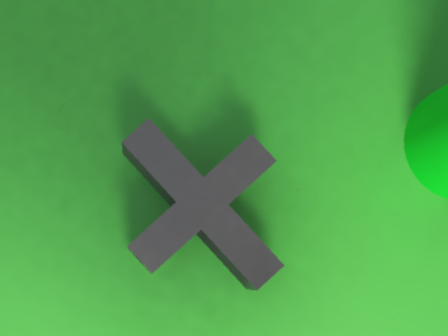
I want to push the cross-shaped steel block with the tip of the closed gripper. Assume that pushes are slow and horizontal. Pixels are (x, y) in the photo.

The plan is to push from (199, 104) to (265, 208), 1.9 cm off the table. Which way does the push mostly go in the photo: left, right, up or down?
down

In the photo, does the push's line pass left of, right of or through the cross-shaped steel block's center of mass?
Right of it

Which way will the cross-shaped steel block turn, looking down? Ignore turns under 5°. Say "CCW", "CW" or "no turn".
CW
